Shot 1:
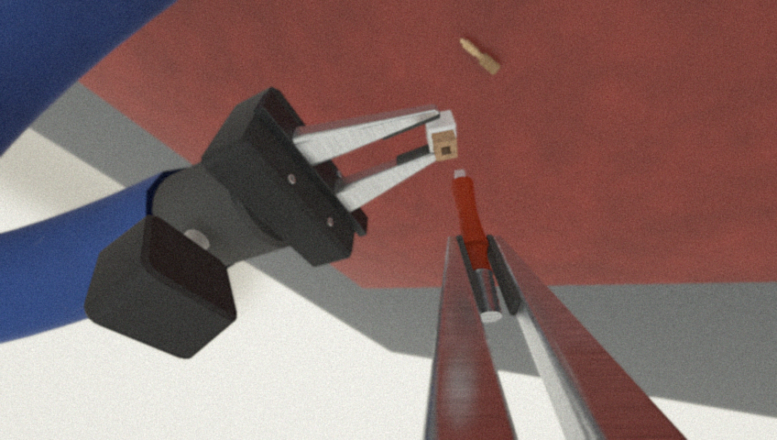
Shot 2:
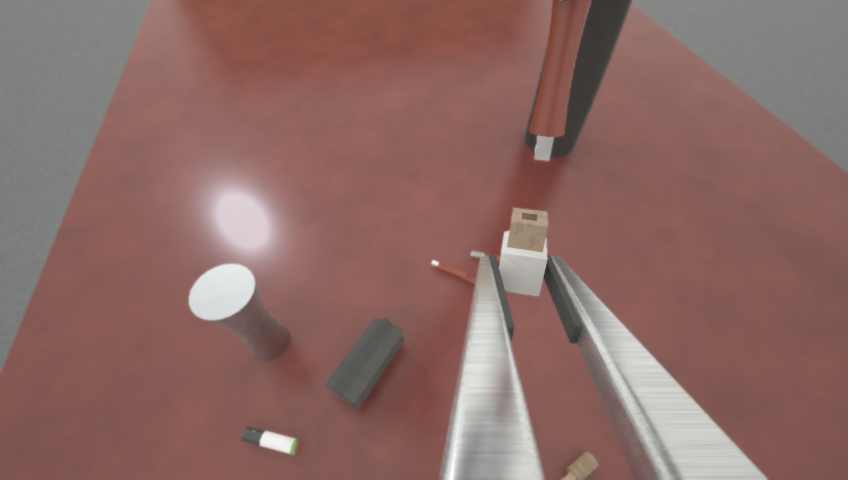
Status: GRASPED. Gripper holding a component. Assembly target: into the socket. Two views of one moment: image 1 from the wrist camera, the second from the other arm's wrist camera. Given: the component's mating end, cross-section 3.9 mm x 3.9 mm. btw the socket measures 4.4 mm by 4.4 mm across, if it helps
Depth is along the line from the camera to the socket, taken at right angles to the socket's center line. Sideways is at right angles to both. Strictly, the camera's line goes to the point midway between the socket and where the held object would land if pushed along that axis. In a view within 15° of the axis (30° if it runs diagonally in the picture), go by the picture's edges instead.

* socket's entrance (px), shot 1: (446, 150)
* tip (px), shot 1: (459, 173)
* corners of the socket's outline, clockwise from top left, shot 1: (440, 147), (450, 145), (451, 153), (441, 155)
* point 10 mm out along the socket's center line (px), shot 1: (450, 164)
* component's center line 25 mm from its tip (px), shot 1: (468, 216)
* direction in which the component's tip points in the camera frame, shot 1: [0.01, -0.73, 0.68]
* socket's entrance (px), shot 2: (529, 216)
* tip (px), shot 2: (541, 157)
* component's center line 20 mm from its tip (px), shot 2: (556, 78)
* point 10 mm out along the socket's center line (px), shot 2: (535, 184)
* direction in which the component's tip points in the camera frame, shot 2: [0.00, 0.83, 0.55]
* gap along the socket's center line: 16.7 mm
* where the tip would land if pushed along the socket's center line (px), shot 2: (531, 213)
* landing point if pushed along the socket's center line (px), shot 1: (452, 150)

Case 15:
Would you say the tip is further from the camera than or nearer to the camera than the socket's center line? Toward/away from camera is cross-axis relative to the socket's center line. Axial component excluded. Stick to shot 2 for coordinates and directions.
further

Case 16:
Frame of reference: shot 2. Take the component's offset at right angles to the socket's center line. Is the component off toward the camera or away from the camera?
away from the camera

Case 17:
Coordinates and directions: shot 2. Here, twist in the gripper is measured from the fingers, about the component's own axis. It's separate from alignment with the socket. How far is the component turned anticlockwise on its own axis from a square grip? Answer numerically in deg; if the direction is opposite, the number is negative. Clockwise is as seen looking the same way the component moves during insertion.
10

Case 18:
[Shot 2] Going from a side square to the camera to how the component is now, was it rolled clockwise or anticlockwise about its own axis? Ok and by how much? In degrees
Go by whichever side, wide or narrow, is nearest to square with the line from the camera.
Can't tell exactly from this view: somewhere between 2° clockwise and 30° anticlockwise. I'd look again from closer, or from another side.

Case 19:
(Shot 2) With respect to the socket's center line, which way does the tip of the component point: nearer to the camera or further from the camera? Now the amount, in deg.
4° further

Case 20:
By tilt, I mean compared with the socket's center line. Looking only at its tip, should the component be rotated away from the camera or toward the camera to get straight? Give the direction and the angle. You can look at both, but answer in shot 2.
Toward the camera, 4°
